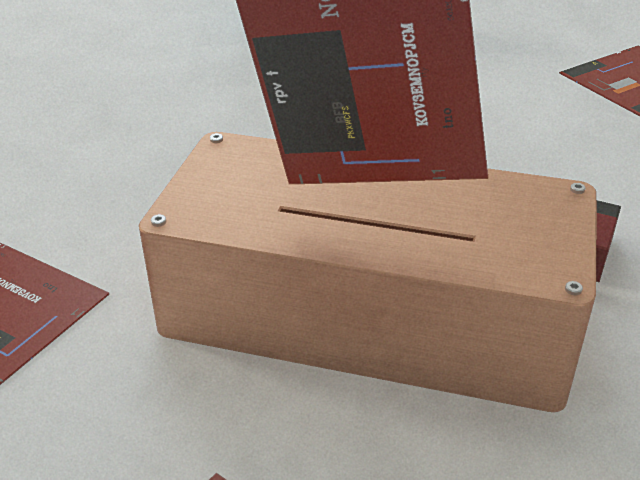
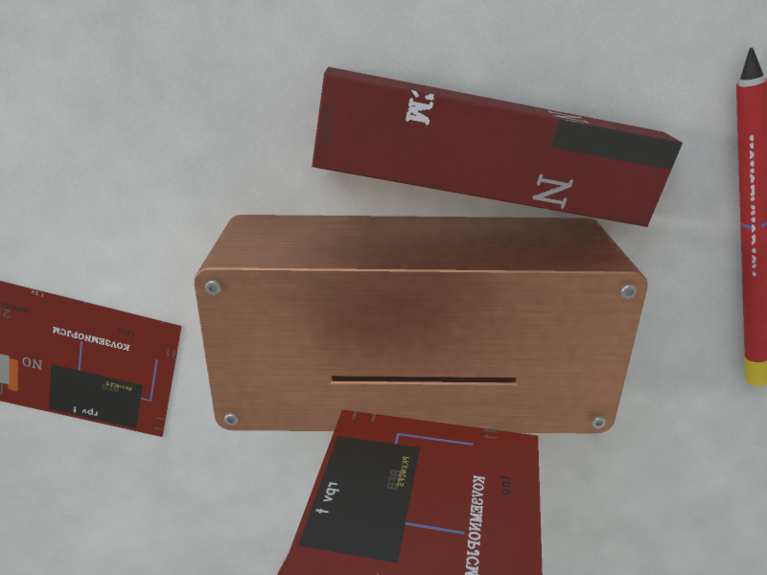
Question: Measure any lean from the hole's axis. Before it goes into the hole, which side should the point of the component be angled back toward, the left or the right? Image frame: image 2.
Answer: It should be angled back toward the left.

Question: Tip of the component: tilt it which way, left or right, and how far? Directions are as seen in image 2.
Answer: 11.6° to the left

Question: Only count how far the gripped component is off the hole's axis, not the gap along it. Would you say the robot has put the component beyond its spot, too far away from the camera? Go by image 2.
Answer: Yes

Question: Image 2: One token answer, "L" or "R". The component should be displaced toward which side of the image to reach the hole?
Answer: L

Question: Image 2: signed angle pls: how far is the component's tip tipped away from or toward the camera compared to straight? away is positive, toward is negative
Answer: -2.0°

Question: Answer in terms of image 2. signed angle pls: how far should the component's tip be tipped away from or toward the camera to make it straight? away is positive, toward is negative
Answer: +2.0°

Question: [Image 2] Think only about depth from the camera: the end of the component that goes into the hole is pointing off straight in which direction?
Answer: Toward the camera
